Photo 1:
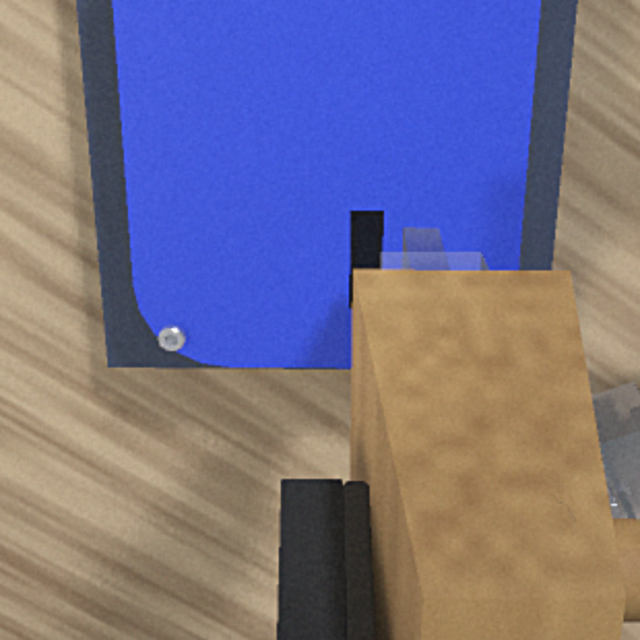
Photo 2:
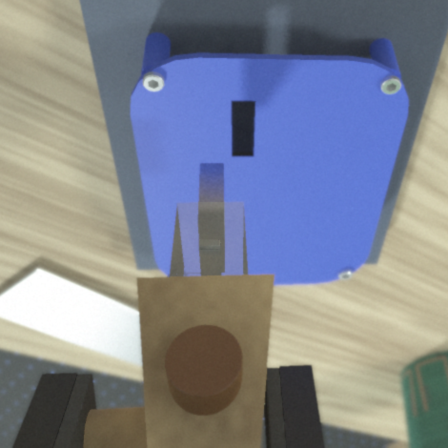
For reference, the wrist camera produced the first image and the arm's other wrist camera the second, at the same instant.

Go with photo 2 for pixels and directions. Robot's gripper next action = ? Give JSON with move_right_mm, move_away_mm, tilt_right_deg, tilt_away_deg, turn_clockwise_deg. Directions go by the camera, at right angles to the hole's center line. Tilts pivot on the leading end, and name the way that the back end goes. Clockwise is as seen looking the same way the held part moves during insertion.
{"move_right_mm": 6.3, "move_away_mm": -4.0, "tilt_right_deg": 0, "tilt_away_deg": 0, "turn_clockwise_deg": 0}
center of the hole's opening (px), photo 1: x=366, y=260
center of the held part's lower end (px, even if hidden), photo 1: x=417, y=279
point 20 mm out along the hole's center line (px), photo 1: x=372, y=333
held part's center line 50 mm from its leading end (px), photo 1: x=478, y=581
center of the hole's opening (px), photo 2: x=243, y=130
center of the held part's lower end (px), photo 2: x=213, y=188
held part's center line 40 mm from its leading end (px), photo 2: x=210, y=375
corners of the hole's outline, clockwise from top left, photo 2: x=231, y=100, x=255, y=100, x=253, y=156, x=231, y=156
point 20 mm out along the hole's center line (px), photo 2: x=245, y=202
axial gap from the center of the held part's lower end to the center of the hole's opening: 13.1 mm
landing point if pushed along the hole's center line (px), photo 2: x=213, y=143
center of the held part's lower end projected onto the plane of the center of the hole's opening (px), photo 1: x=409, y=236
